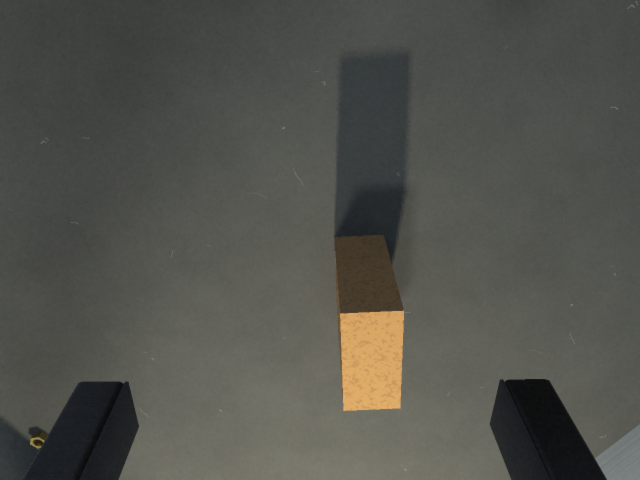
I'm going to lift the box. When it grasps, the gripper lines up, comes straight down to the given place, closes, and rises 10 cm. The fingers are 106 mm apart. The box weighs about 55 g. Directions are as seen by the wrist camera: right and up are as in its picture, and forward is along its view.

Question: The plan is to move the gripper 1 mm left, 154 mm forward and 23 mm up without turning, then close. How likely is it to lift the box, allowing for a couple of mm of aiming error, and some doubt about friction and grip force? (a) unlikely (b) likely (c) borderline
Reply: c

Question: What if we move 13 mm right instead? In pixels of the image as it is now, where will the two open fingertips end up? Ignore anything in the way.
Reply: (177, 404) and (537, 402)

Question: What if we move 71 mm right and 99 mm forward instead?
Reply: (352, 337) and (567, 336)

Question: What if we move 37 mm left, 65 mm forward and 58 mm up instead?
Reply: (103, 215) and (353, 215)

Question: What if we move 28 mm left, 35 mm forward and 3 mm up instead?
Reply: (92, 363) and (383, 362)
